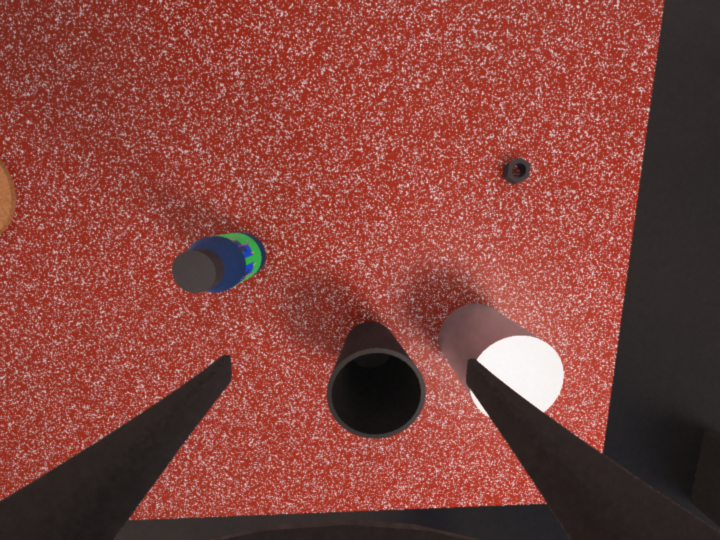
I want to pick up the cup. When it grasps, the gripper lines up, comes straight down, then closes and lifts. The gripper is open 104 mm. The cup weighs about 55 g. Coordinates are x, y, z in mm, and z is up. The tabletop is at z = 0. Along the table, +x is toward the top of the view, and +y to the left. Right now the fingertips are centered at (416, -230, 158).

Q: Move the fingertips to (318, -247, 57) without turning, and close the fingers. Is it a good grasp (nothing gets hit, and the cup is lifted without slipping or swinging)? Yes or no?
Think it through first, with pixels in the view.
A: Open fingertips: (310, 416) and (434, 418)
Their height above the table: 57 mm
Way in: clear.
The fingers overlap it by 27 mm from their tips.
They meet a corner or a slope.
That's too steep for friction to hold.
Answer: No

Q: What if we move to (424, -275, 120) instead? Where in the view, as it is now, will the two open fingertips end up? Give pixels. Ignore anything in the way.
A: (337, 320) and (520, 323)

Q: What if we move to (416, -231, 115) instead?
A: (263, 330) and (441, 333)

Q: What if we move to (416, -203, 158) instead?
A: (168, 367) and (405, 371)

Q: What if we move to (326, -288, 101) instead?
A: (360, 447) and (510, 448)
